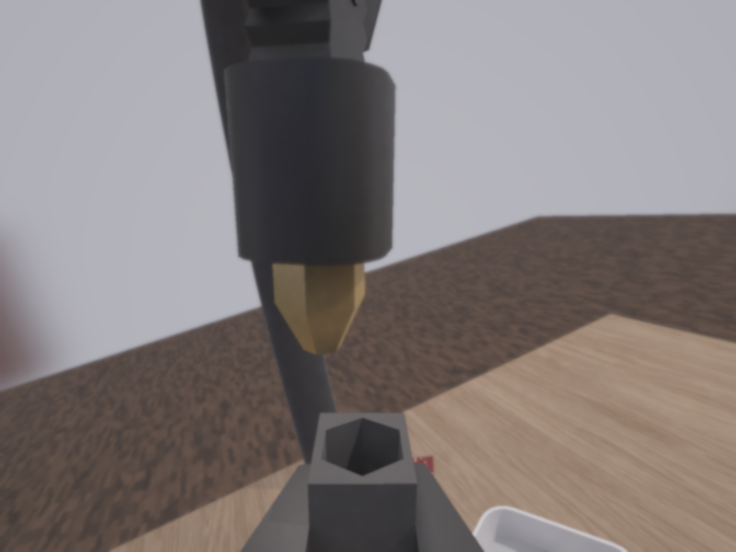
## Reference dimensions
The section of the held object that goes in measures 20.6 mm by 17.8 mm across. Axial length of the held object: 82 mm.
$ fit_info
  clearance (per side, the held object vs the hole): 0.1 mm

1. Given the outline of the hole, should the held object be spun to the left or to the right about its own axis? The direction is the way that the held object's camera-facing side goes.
Right

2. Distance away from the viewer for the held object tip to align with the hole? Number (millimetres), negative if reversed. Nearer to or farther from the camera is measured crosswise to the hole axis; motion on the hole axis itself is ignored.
-6.1

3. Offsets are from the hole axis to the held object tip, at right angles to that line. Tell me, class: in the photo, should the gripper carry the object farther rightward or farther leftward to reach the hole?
It should carry it farther rightward.

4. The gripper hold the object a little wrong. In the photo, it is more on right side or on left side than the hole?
Left side
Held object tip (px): (322, 346)
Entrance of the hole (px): (362, 443)
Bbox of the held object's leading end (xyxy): [304, 339, 340, 354]
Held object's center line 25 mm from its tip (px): (320, 240)
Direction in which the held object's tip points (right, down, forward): [0.00, 0.97, 0.24]
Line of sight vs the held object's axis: 66.2°
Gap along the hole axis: 21.7 mm
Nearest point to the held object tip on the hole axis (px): (362, 357)
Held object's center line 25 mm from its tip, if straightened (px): (320, 240)
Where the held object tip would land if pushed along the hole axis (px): (324, 429)
